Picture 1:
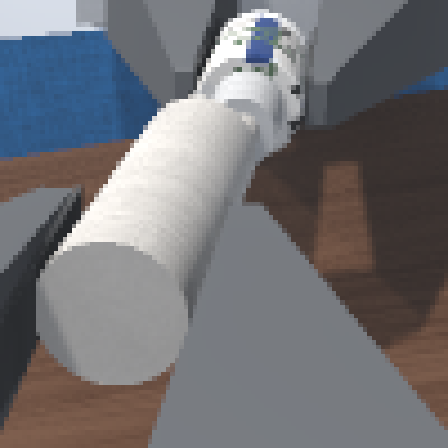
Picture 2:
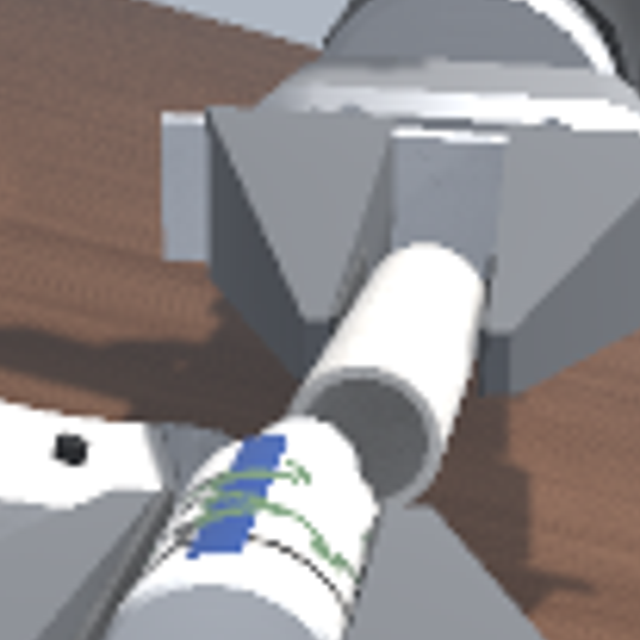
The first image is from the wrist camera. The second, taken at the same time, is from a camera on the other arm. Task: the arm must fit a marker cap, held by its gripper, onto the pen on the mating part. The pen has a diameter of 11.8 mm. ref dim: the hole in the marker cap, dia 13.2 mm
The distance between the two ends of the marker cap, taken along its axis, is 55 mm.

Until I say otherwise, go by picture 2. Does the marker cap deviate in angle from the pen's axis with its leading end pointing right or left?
Left
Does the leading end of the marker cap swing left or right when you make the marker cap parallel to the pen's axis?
Right
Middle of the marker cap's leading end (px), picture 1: (200, 151)
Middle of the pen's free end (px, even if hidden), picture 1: (234, 152)
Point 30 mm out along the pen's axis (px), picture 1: (212, 228)
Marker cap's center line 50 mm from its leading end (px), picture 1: (121, 294)
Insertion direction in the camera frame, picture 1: [0.03, -0.42, 0.91]
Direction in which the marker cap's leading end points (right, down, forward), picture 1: [0.08, -0.42, 0.90]
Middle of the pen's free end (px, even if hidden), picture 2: (315, 438)
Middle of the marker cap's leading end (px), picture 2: (363, 440)
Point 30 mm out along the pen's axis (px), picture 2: (346, 356)
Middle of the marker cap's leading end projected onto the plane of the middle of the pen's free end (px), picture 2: (363, 442)
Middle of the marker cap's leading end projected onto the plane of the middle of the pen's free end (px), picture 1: (200, 150)
